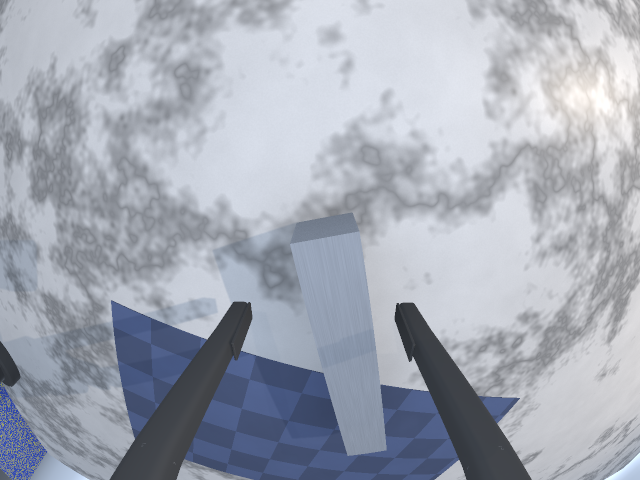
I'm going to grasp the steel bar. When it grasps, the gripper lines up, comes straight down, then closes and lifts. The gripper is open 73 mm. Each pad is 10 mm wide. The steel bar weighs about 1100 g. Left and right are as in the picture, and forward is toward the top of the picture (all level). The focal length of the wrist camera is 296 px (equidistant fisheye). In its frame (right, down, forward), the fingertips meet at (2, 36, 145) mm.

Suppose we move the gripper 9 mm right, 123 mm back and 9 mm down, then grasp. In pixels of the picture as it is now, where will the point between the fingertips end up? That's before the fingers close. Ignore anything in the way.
(334, 432)

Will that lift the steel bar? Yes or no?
No
